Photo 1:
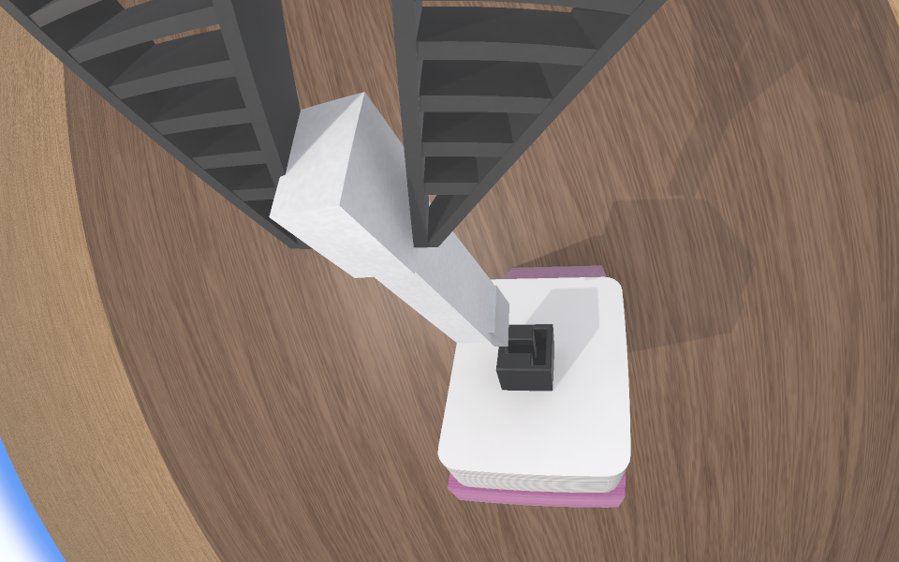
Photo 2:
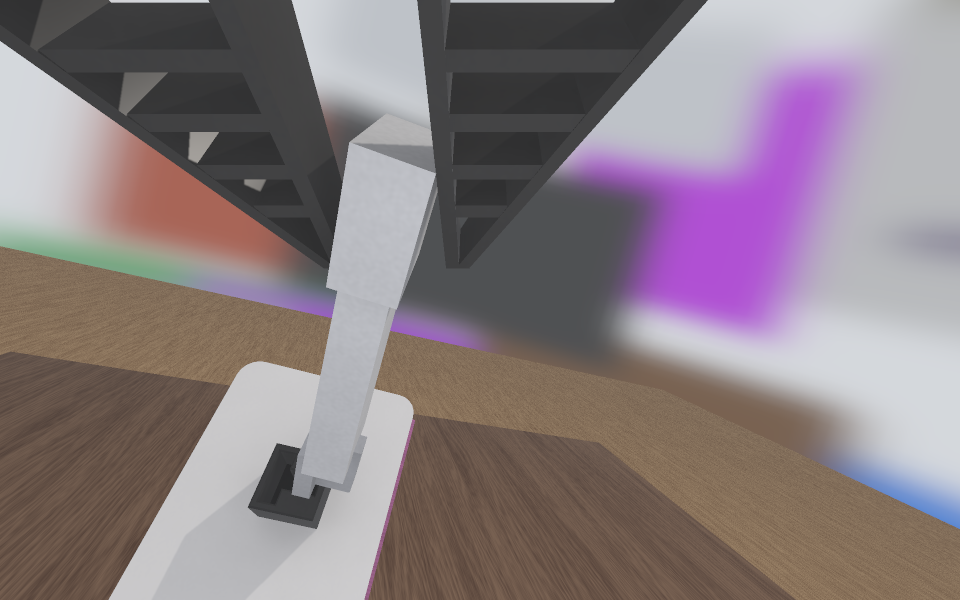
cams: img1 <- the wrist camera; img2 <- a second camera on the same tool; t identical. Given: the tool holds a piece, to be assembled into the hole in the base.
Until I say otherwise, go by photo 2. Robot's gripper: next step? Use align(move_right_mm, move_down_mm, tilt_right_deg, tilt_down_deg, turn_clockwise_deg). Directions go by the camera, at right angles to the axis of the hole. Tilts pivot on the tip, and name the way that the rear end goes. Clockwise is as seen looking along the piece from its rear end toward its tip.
align(-8.1, -1.3, -7, 18, 0)
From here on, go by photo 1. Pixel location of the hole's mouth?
(525, 346)
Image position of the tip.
(488, 325)
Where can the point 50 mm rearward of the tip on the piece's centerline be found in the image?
(402, 238)
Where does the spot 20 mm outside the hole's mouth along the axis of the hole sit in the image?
(516, 300)
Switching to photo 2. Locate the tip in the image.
(327, 478)
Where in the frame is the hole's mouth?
(293, 480)
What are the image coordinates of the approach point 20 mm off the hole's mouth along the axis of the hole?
(280, 455)
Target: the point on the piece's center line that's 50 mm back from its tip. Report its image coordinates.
(372, 291)
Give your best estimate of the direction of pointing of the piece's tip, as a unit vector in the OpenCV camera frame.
[-0.33, 0.77, 0.55]
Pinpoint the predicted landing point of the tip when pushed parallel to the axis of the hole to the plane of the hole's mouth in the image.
(330, 488)
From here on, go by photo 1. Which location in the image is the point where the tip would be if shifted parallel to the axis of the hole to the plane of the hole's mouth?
(493, 346)
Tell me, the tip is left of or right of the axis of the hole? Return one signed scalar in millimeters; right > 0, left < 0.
-8
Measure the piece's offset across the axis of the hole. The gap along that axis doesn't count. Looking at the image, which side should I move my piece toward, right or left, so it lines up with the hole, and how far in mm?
Right, 8 mm
